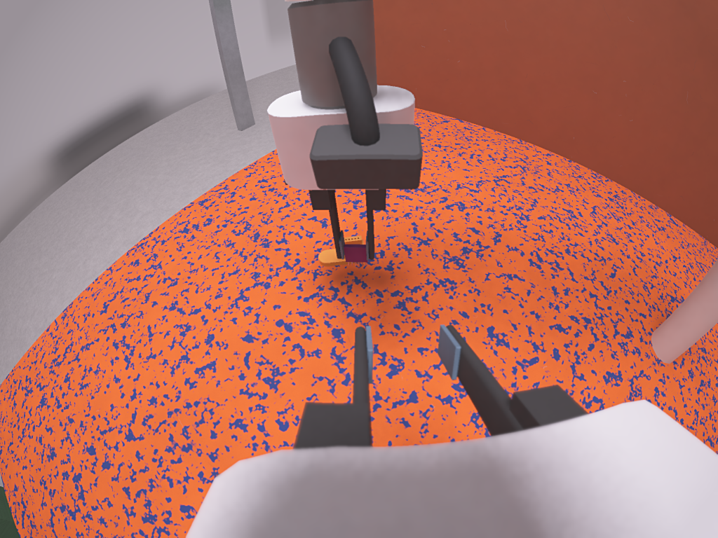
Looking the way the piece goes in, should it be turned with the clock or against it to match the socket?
Against it
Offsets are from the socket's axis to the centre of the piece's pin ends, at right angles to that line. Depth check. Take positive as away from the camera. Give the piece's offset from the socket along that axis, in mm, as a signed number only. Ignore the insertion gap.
-40.3
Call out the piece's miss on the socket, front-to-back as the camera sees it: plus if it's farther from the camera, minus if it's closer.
-40.3 mm
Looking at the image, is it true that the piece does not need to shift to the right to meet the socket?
Yes
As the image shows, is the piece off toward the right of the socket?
Yes
